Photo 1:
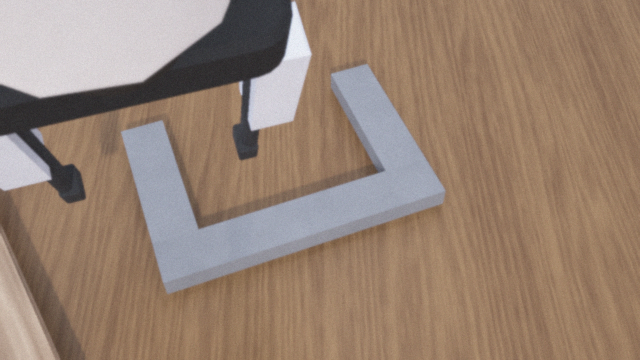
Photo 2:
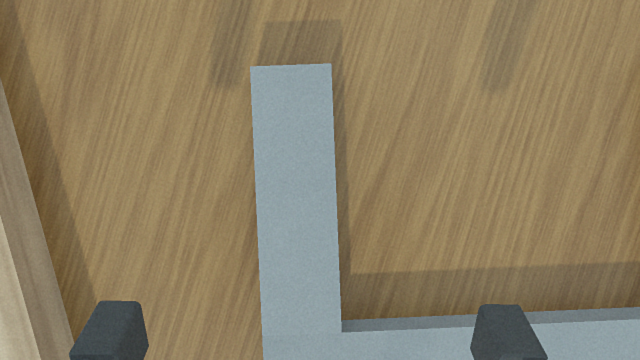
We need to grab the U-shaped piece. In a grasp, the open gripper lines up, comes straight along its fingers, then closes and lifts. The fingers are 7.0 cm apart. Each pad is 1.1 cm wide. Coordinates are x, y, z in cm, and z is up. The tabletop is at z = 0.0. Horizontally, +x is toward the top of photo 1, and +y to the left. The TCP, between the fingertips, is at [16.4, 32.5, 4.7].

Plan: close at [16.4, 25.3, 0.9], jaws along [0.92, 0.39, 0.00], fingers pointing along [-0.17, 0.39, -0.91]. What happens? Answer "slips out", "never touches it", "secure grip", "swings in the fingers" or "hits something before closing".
secure grip
